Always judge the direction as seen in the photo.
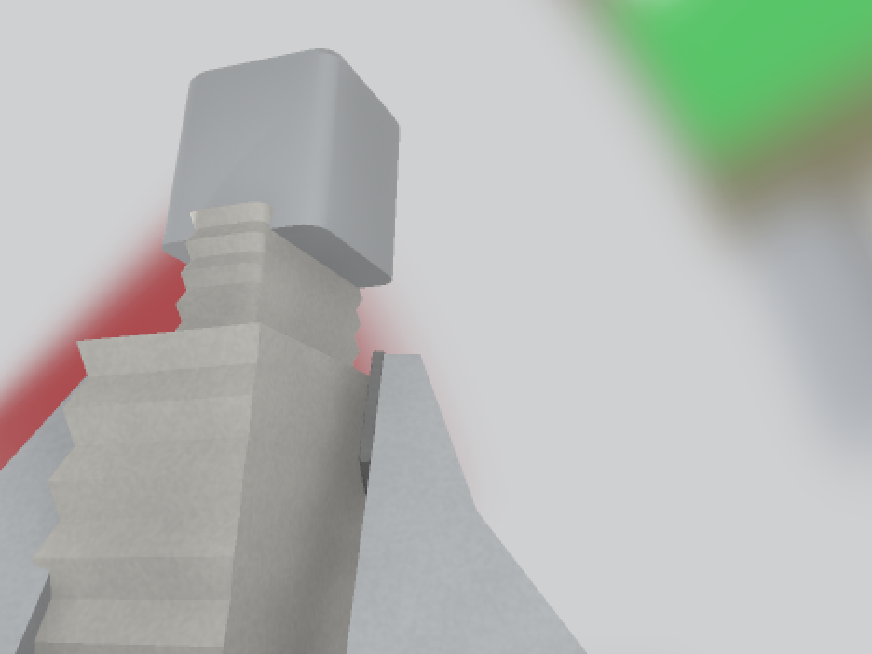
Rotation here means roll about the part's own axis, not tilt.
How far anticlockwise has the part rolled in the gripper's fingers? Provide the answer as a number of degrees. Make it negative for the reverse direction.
+18
